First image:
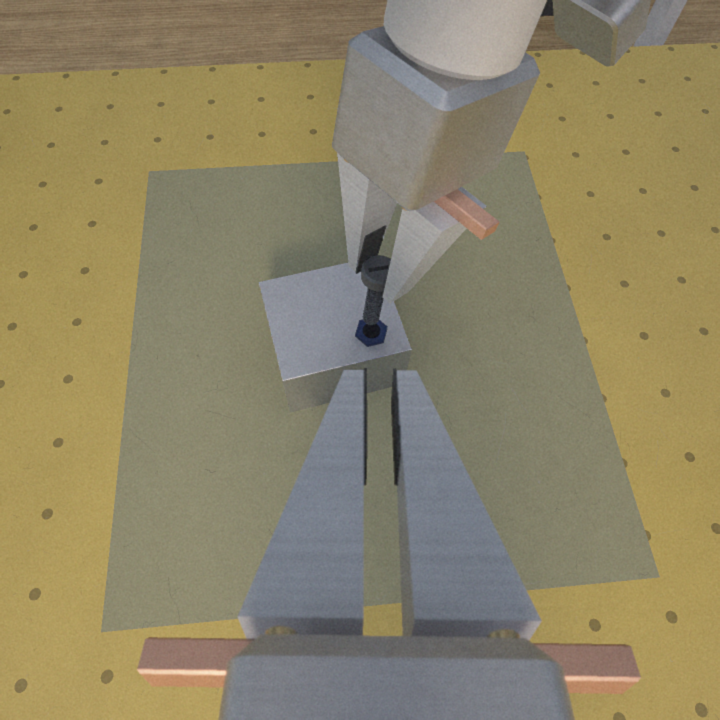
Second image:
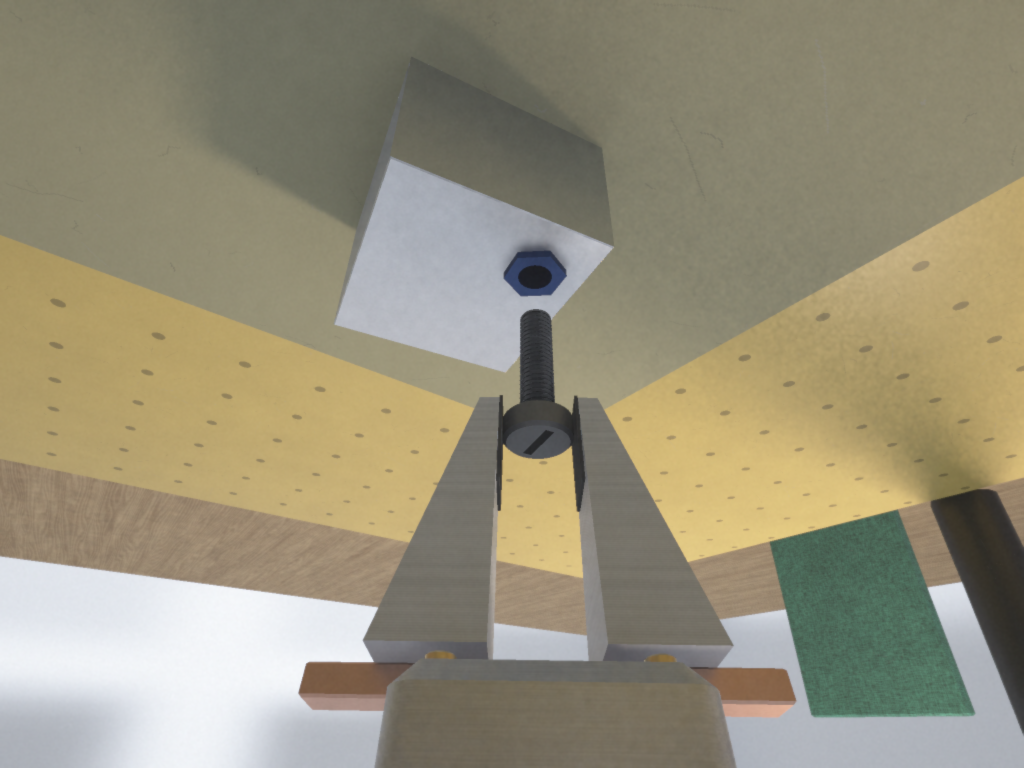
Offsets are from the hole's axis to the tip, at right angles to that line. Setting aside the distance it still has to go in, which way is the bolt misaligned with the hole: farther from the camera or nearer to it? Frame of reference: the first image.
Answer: Nearer
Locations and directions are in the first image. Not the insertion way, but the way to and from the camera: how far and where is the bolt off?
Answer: 1.3 mm too close to the camera
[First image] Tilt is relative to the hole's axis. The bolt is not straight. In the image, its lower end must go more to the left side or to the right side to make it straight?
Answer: right
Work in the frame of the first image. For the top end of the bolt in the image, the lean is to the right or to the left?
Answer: right
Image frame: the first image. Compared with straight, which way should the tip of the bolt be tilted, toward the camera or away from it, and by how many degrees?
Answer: Away from the camera, 4°
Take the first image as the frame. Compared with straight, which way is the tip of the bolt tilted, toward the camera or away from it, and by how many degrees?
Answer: Toward the camera, 4°
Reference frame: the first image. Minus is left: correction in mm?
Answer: 1.0 mm
